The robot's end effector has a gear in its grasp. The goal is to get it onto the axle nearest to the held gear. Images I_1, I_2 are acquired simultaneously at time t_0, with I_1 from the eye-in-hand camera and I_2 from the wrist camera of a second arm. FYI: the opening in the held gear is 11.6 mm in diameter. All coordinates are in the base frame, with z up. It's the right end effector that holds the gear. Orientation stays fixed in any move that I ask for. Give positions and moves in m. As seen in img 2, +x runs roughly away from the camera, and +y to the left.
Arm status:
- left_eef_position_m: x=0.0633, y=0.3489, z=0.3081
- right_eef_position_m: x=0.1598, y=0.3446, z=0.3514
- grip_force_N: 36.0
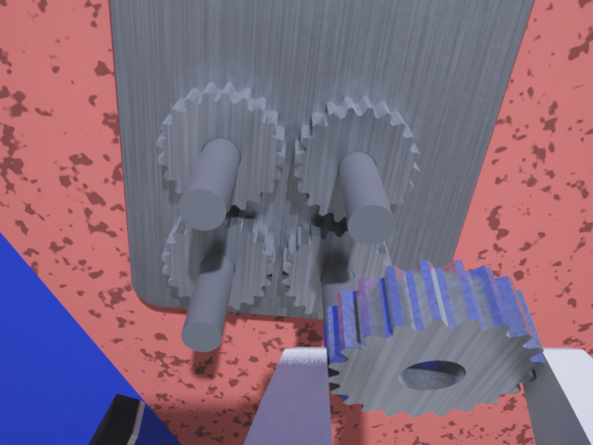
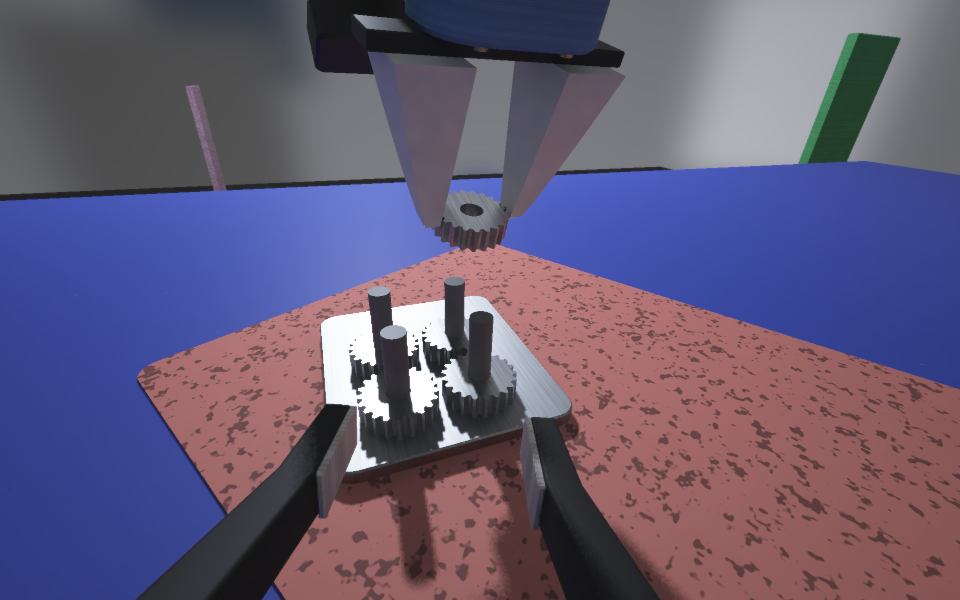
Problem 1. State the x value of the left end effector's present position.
0.0633
